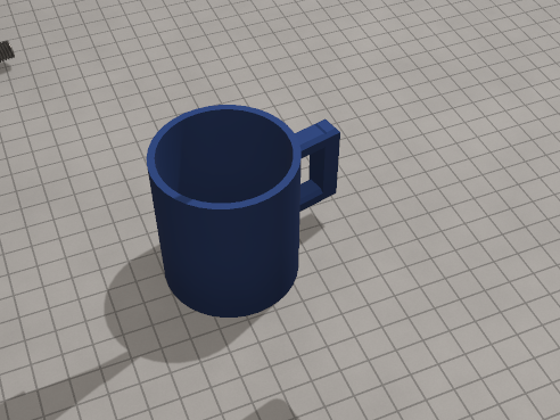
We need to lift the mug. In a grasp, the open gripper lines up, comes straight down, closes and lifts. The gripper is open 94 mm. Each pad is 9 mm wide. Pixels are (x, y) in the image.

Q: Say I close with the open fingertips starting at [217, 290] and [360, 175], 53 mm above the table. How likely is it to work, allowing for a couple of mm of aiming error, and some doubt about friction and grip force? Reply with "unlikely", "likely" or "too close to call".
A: unlikely
